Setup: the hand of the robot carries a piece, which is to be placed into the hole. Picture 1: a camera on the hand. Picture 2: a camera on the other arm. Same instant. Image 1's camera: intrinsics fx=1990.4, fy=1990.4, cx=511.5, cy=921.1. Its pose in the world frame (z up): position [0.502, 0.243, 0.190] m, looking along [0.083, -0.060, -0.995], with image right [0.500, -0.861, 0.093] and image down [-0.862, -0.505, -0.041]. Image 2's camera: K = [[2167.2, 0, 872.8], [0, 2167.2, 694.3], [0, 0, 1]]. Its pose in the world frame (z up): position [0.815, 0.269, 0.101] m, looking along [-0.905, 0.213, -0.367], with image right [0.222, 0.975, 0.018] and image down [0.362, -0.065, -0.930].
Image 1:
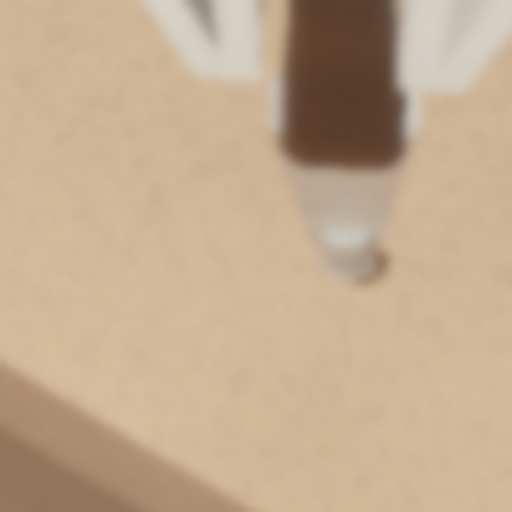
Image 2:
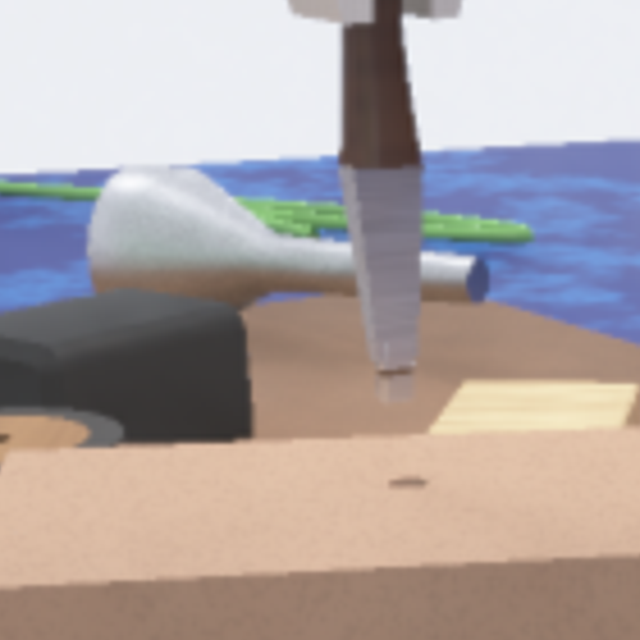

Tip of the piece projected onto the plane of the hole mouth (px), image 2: [401, 475]
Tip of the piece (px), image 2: [396, 400]
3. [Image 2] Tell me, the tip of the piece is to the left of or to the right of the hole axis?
Left
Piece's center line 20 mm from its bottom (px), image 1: [344, 153]
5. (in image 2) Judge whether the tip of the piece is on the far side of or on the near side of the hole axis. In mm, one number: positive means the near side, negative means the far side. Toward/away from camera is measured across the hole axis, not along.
-3.5
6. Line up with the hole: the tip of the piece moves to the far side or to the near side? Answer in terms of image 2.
Near side
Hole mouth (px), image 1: [360, 257]
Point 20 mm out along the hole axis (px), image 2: [397, 318]
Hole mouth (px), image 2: [407, 483]
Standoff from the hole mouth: 9.4 mm
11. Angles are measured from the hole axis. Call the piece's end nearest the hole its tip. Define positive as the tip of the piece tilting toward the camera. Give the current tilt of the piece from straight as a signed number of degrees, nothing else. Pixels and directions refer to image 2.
2
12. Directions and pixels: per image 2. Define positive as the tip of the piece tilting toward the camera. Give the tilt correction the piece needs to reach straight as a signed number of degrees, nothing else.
-2
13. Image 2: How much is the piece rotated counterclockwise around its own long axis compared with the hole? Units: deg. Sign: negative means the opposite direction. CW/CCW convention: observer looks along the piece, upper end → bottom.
29
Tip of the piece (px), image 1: [347, 255]
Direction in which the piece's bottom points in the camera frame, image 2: [-0.01, 0.94, 0.33]
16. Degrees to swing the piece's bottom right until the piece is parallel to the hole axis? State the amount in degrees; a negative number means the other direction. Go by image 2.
0
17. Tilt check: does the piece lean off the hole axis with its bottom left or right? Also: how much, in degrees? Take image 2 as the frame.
0°
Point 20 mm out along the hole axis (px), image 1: [365, 154]
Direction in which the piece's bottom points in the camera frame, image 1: [-0.08, 0.01, 1.00]
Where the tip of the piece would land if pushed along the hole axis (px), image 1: [345, 297]
